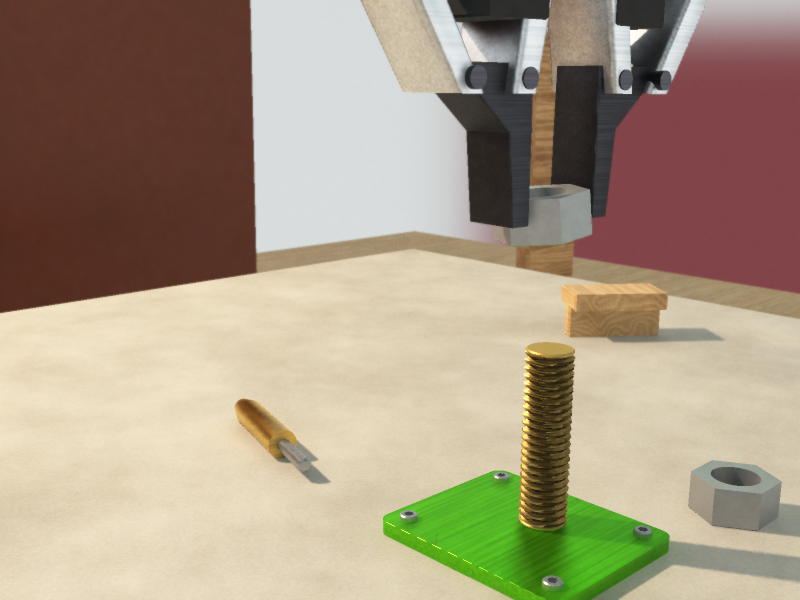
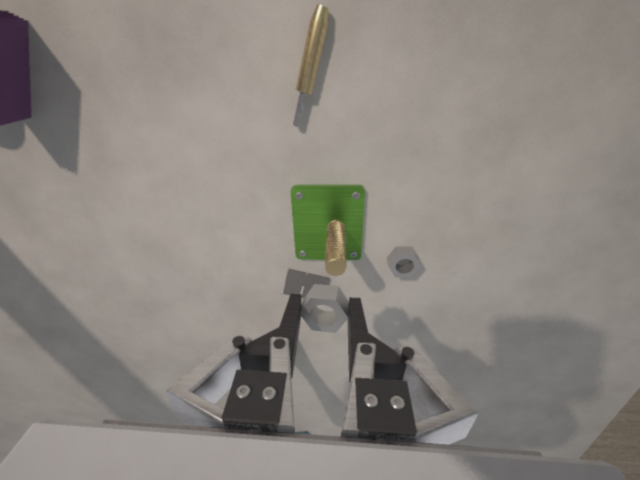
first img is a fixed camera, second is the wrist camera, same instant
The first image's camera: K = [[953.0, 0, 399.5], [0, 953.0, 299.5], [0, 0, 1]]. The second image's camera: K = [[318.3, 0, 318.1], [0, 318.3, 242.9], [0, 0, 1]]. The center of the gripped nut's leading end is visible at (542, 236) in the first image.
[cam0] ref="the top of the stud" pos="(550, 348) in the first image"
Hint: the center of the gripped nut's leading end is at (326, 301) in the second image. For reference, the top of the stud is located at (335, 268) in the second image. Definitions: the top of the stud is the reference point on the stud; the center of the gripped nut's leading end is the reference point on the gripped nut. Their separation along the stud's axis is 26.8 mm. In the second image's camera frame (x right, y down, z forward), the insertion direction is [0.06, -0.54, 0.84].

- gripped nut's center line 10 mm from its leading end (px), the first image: (539, 193)
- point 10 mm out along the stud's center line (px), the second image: (335, 279)

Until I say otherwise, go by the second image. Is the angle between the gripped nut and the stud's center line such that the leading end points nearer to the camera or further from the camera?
further
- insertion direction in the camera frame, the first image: [-0.01, 0.98, 0.22]
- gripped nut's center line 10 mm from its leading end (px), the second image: (323, 315)
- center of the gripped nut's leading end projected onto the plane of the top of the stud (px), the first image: (537, 350)

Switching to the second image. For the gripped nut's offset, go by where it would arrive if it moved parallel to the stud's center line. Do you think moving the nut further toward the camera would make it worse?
Yes

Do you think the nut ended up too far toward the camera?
Yes
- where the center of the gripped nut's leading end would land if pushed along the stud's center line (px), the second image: (328, 266)

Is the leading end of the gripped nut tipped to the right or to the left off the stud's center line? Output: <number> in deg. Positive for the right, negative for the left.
+6.2

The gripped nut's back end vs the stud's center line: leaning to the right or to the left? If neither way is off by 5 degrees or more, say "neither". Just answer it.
left
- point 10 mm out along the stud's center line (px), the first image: (552, 306)
